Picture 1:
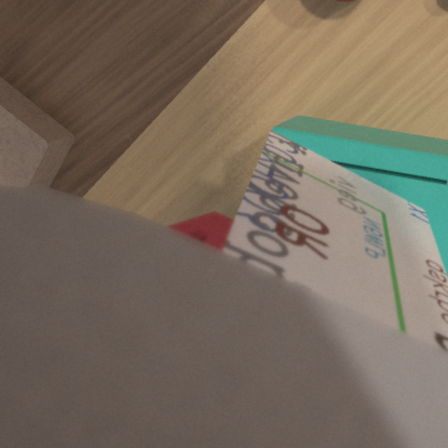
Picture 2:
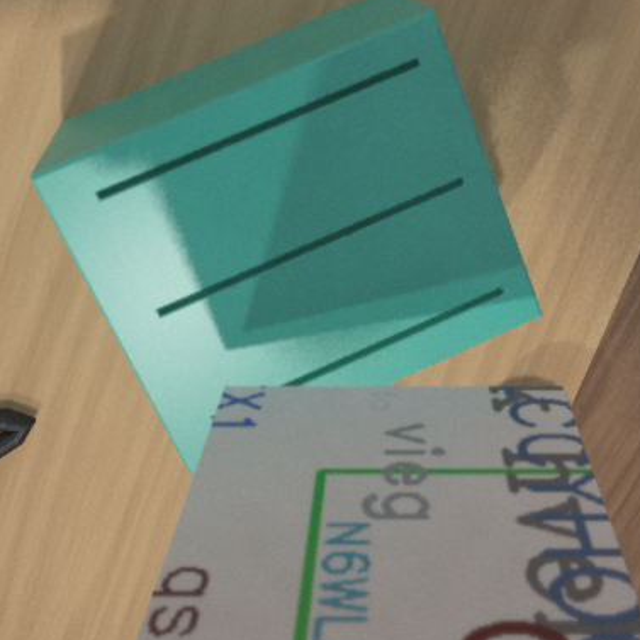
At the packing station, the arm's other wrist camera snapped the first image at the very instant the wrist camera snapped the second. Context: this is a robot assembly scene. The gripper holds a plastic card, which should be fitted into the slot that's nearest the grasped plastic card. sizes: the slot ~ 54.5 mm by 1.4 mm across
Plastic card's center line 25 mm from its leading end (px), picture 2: (393, 483)
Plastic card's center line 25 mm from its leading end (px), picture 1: (351, 200)
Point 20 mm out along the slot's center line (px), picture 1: (356, 181)
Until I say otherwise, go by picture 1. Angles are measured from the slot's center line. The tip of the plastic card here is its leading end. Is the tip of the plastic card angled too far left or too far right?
Too far left
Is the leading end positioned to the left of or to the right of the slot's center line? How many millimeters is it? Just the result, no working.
3.0 mm left
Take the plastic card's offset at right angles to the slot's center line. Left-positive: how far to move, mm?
-3.0 mm
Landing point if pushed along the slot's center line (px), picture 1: (356, 165)
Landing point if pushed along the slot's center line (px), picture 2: (379, 350)
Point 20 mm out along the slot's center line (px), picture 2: (383, 417)
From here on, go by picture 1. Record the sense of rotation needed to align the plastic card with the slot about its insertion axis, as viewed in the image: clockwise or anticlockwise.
anticlockwise
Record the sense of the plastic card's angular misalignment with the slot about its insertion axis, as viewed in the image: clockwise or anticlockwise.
clockwise
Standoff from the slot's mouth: 12.7 mm
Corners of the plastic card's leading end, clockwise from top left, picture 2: (234, 385), (553, 385), (553, 390), (234, 390)
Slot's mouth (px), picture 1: (365, 168)
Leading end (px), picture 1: (350, 172)
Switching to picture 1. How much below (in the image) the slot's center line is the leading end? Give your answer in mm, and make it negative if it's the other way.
-1.2
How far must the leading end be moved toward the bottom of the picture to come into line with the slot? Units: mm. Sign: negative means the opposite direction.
1.2
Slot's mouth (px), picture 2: (360, 354)
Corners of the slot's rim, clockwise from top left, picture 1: (288, 153), (444, 180), (443, 184), (288, 157)
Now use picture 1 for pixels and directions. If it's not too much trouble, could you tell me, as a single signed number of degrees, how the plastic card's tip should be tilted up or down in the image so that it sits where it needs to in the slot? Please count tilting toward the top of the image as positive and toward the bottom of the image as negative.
-6°
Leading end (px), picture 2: (393, 387)
